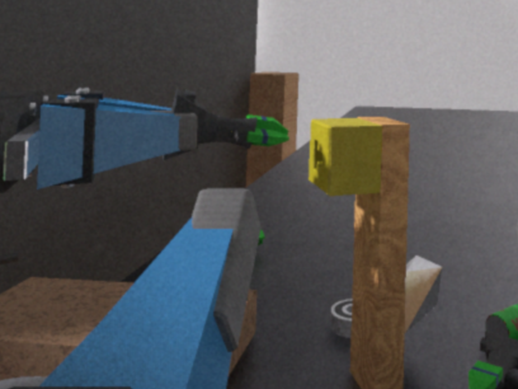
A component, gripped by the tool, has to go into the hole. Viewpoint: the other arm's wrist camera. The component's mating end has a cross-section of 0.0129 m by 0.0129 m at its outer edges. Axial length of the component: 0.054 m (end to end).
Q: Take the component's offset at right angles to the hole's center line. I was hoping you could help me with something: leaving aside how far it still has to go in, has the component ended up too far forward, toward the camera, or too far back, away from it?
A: forward
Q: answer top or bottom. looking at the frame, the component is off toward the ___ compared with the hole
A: top
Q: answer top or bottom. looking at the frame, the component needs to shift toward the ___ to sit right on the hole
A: bottom
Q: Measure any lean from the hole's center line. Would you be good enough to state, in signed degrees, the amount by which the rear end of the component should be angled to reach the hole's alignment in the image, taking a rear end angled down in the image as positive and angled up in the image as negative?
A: +8°
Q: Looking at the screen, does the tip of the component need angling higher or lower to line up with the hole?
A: Higher
